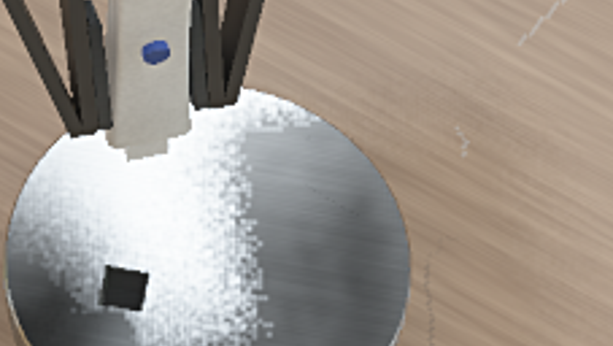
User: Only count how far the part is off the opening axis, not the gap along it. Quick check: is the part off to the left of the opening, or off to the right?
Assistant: It's off to the right.
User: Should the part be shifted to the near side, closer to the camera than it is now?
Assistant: Yes
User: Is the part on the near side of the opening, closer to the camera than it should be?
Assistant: No
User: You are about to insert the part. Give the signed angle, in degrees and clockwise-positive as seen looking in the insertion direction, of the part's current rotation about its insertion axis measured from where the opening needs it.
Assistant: -25°
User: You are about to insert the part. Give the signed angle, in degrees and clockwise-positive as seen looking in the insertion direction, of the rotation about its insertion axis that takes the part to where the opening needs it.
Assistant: +25°
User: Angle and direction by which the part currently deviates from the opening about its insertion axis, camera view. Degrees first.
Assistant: 25° counterclockwise
